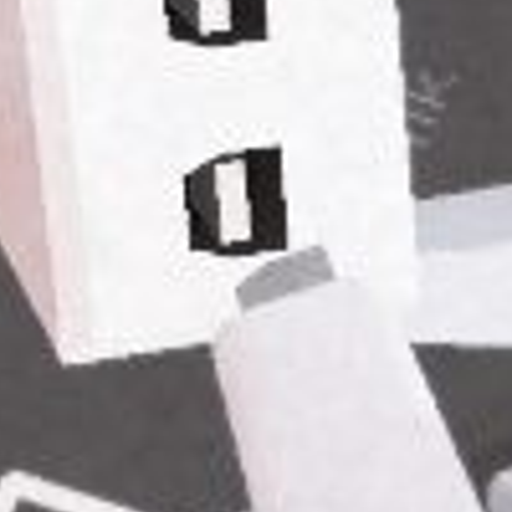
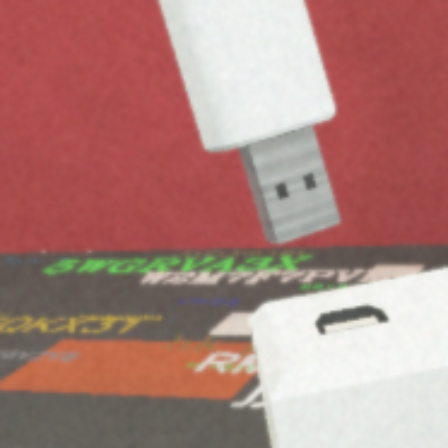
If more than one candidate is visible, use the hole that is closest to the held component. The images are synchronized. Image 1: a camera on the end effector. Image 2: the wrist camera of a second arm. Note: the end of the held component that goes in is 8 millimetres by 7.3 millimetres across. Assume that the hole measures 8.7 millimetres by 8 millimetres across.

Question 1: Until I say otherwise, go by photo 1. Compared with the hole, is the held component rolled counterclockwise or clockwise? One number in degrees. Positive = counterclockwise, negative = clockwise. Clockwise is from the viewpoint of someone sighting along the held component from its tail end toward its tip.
14
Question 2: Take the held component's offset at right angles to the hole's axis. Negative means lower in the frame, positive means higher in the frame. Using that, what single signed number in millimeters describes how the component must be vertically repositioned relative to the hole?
+4.3 mm
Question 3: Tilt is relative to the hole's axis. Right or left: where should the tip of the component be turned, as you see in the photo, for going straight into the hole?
left
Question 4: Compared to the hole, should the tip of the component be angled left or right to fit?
Left.
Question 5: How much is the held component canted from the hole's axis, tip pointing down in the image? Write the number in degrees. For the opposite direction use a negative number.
-7
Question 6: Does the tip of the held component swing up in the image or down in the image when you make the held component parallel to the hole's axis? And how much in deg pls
Down, 7 degrees
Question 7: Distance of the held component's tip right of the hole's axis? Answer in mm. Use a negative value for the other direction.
1.3
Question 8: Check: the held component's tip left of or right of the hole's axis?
Right
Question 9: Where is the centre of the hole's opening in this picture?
(235, 204)
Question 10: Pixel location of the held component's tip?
(291, 303)
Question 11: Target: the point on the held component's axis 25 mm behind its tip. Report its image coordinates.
(351, 473)
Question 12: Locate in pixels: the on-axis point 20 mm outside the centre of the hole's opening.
(306, 281)
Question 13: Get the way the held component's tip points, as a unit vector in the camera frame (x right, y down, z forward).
[-0.01, -0.33, 0.94]
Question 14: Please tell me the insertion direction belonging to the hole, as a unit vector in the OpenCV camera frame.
[-0.12, -0.20, 0.97]
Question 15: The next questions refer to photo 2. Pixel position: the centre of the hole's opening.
(349, 318)
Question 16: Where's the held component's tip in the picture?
(299, 232)
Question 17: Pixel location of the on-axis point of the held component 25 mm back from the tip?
(238, 26)
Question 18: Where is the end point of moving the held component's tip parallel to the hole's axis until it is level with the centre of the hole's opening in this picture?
(315, 327)
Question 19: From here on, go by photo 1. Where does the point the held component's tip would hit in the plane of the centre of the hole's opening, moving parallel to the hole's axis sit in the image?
(250, 256)
